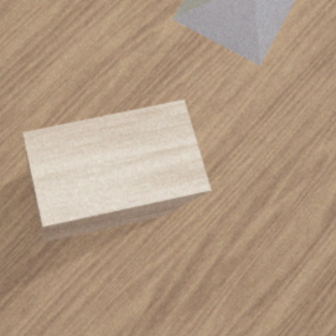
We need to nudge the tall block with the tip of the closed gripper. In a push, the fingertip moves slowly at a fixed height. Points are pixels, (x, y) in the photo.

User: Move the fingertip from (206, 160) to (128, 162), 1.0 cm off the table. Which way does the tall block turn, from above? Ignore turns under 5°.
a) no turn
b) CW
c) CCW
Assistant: c
